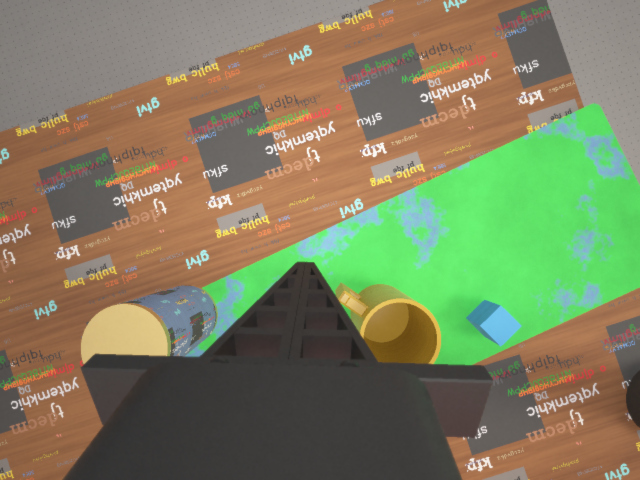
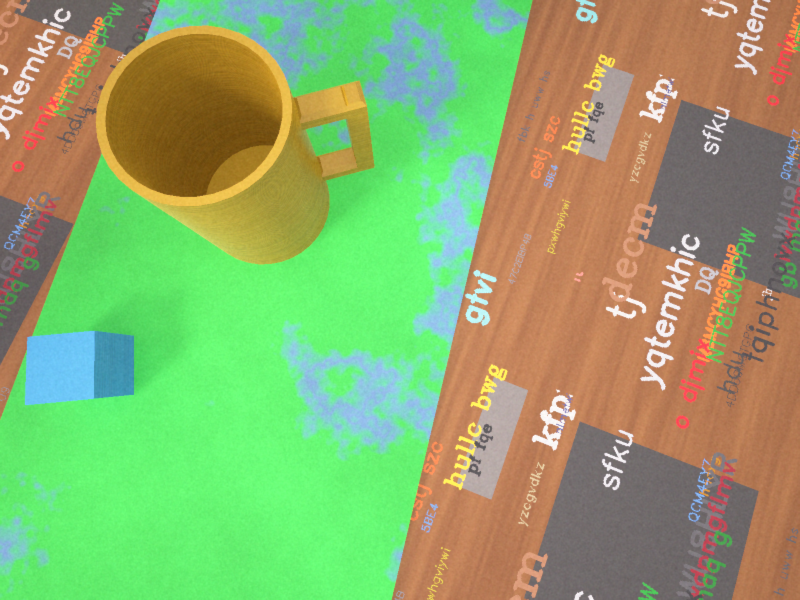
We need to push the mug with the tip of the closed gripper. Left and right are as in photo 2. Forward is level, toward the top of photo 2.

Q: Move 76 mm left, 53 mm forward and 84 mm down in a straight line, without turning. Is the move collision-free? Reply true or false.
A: true
